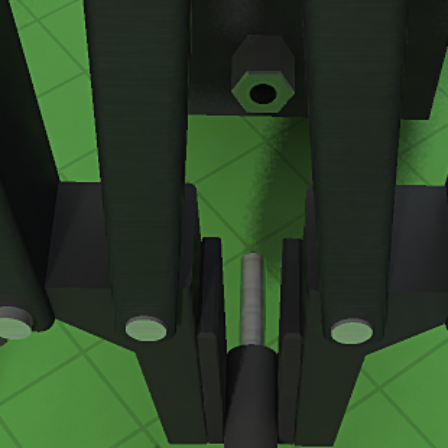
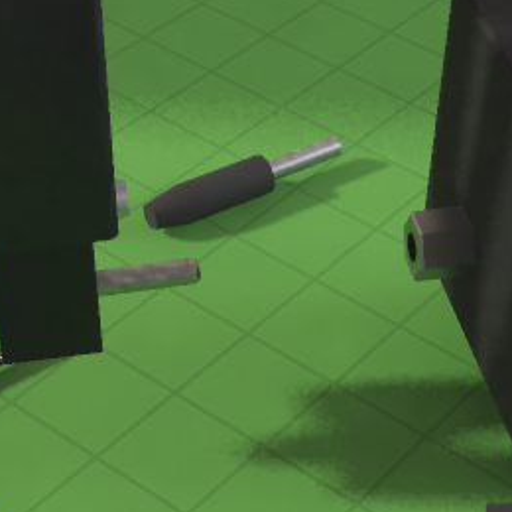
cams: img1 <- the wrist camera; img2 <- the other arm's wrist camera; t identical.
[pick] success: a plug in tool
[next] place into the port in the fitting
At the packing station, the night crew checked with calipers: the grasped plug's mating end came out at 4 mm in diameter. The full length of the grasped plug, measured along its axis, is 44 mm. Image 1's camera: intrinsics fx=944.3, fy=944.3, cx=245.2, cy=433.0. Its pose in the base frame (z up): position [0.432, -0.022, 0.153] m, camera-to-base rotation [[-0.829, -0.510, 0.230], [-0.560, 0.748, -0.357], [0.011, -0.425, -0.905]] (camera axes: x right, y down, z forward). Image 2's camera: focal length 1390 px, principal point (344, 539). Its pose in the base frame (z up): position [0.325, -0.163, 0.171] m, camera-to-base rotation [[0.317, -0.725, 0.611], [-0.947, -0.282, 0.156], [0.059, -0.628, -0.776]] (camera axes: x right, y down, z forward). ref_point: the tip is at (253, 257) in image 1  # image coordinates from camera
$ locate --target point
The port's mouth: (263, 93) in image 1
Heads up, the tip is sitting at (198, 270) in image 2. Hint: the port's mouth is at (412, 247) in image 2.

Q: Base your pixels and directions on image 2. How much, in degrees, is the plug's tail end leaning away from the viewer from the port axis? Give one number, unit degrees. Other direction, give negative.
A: 0

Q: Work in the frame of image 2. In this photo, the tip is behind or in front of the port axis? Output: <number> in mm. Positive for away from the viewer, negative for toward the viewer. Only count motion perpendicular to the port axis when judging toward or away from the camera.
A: 1
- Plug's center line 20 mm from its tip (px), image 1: (251, 368)
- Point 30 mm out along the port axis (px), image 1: (260, 235)
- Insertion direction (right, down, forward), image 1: [0.02, -0.91, 0.42]
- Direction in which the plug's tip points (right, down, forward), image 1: [0.01, -0.91, 0.41]
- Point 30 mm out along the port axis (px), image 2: (226, 269)
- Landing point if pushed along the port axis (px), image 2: (409, 244)
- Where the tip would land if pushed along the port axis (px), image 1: (256, 95)
